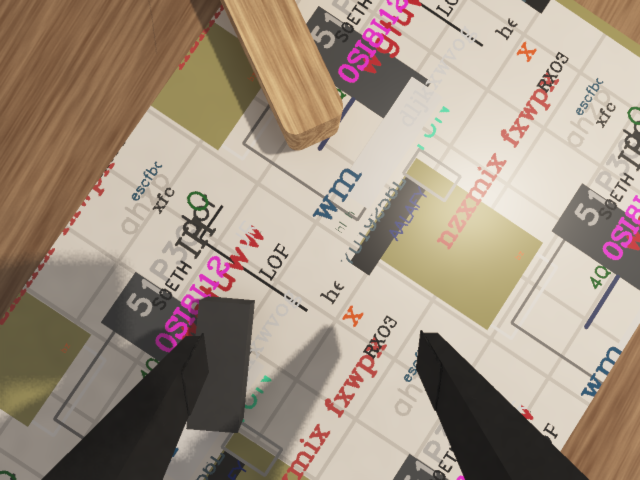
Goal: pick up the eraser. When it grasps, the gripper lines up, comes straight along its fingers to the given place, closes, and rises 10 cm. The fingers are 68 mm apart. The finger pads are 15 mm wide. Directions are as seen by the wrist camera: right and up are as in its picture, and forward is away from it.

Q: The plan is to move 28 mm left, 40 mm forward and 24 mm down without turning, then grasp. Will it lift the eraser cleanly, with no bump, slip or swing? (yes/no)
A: yes
